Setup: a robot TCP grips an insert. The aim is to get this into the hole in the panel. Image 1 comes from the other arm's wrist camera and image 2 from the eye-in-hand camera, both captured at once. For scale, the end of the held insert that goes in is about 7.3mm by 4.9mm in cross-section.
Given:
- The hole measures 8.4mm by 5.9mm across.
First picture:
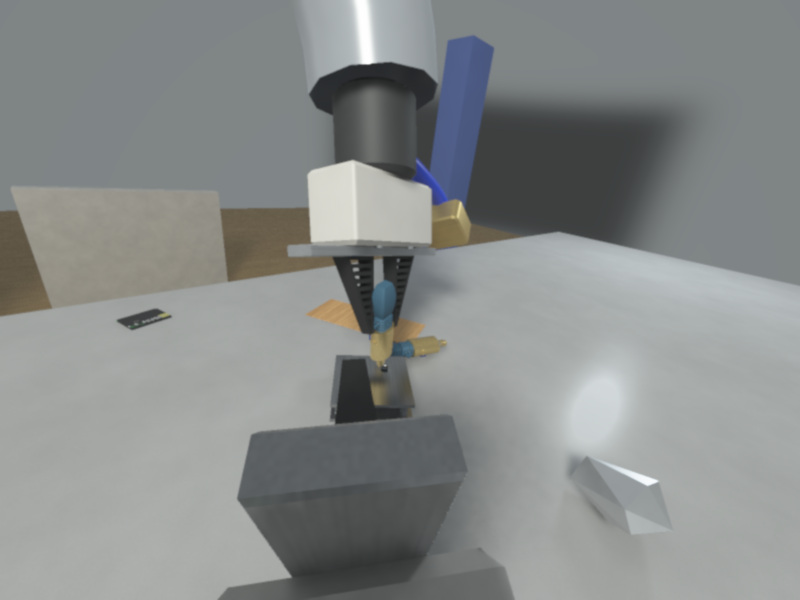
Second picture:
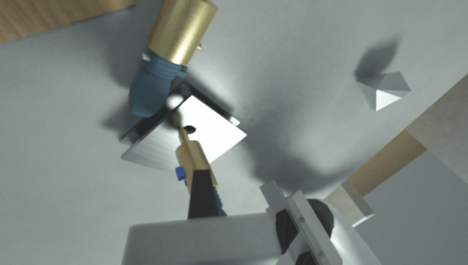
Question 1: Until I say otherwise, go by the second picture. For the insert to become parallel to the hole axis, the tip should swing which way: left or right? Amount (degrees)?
right, 2°
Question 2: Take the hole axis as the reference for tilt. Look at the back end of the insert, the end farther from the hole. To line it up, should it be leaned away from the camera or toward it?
Toward it
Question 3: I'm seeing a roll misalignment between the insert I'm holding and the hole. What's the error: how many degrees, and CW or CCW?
42° CW
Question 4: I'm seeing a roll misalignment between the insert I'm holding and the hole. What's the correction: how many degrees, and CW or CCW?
42° CCW
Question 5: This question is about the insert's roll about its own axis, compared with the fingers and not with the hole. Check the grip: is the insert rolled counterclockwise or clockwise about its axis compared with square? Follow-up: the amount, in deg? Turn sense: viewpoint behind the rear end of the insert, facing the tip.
counterclockwise, 1°
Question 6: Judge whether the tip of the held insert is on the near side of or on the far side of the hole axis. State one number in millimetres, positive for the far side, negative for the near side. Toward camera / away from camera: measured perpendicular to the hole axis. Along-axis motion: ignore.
-1.9
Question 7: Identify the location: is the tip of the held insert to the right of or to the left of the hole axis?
left
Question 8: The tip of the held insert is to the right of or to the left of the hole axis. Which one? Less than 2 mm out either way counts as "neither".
left
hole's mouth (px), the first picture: [384, 368]
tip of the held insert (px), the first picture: [380, 364]
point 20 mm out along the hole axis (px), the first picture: [387, 345]
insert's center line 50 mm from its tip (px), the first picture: [383, 310]
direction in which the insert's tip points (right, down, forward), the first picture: [-0.07, 0.83, 0.55]
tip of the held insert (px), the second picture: [181, 130]
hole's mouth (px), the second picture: [189, 129]
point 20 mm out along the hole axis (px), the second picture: [199, 158]
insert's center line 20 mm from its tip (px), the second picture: [193, 162]
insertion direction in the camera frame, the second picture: [-0.37, -0.72, 0.58]
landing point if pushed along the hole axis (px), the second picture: [180, 130]
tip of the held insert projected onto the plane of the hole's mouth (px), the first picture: [380, 365]
